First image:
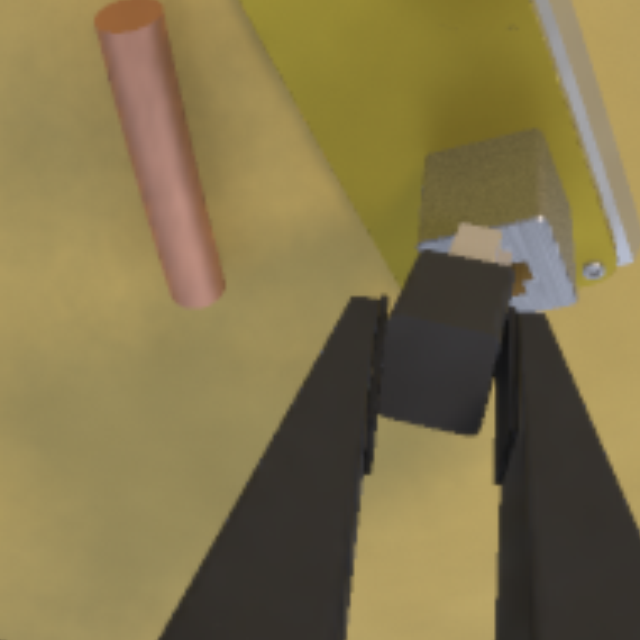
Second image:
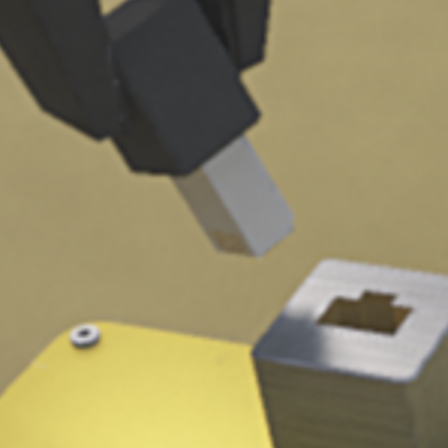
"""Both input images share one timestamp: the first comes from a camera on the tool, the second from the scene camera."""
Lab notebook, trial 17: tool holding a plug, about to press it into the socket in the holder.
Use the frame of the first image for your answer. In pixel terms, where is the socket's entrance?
[499, 276]
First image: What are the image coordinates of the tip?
[476, 258]
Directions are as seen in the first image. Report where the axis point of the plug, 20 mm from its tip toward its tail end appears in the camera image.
[454, 322]
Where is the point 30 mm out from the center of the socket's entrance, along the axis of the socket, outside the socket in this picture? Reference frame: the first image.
[498, 420]
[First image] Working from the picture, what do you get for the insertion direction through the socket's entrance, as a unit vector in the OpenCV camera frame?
[0.05, -0.61, 0.79]
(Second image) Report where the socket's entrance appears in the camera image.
[364, 316]
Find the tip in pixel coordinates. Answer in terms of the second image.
[256, 241]
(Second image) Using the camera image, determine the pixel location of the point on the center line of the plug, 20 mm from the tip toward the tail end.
[177, 114]
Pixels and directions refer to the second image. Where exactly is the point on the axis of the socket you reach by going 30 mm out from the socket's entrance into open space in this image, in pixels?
[328, 115]
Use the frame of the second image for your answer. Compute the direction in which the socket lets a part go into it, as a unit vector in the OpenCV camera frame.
[0.12, 0.78, 0.61]
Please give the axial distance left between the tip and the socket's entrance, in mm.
9.0
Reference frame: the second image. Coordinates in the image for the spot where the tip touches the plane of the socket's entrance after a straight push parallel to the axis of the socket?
[268, 297]
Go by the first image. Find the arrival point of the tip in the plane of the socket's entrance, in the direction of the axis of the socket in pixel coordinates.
[477, 218]
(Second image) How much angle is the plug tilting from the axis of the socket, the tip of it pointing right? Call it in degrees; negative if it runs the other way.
19
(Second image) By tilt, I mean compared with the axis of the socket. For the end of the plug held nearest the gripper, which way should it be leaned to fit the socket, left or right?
right
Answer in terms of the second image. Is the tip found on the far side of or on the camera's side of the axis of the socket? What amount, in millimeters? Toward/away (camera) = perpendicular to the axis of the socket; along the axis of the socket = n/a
8.7 mm to the far side
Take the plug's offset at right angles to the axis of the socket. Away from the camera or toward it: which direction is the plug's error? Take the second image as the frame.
Away from the camera.
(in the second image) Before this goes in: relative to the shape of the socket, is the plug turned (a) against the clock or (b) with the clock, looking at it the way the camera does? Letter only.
b
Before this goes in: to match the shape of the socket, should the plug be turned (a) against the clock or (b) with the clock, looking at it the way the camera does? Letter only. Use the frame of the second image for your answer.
a
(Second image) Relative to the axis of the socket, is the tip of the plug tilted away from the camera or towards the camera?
towards
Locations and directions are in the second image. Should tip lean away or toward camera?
away
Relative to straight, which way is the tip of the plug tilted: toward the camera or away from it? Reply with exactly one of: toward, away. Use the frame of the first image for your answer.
away
